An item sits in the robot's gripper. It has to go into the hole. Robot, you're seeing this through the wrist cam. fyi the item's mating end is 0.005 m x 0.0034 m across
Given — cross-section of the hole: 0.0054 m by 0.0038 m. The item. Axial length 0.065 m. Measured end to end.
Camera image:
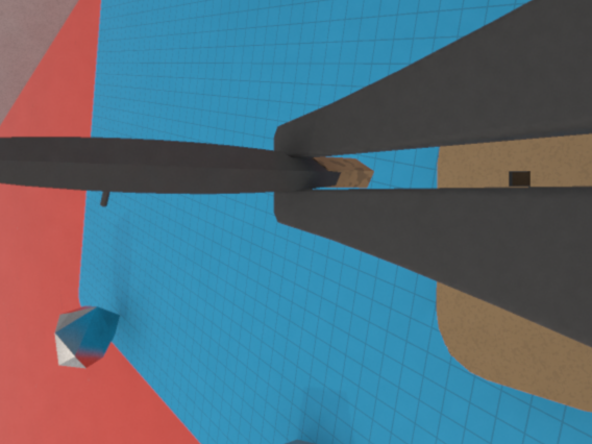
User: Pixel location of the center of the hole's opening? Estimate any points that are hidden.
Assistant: [519, 178]

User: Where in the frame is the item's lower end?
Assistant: [362, 173]

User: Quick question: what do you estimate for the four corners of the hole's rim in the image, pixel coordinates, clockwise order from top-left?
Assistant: [508, 171], [530, 171], [530, 186], [508, 186]

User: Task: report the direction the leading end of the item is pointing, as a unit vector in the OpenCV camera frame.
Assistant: [0.81, 0.02, 0.58]

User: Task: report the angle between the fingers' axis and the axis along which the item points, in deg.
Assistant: 87 degrees

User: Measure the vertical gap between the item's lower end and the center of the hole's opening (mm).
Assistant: 63 mm

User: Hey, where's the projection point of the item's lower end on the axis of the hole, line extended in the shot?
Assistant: [345, 172]

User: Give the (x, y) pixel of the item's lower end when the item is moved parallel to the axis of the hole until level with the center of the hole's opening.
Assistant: [535, 179]

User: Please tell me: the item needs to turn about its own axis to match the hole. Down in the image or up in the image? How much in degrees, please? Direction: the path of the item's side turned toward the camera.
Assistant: up, 29 degrees

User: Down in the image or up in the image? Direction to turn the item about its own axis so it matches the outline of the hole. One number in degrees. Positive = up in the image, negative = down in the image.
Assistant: 29

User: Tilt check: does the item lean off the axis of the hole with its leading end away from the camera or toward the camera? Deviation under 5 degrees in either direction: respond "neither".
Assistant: neither

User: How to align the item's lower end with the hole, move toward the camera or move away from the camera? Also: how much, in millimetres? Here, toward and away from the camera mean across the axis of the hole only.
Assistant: away, 4 mm

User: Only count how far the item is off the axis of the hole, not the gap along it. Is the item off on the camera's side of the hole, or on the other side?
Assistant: the camera's side

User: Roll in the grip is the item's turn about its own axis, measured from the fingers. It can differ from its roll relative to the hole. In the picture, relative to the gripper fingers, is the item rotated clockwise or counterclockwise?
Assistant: It's rotated clockwise.

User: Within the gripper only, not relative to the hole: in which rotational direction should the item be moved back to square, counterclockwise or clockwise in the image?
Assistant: Counterclockwise

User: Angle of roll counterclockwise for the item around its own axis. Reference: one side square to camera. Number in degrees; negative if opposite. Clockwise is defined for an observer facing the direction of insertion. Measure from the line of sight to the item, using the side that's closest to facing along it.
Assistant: -26
